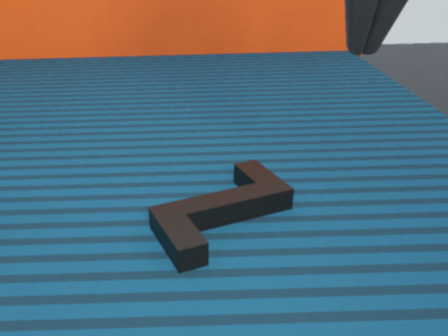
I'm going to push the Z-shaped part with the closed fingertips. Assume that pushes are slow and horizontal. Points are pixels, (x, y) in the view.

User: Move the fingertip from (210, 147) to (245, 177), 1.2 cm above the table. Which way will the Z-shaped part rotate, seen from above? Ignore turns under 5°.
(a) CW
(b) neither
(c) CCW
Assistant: a
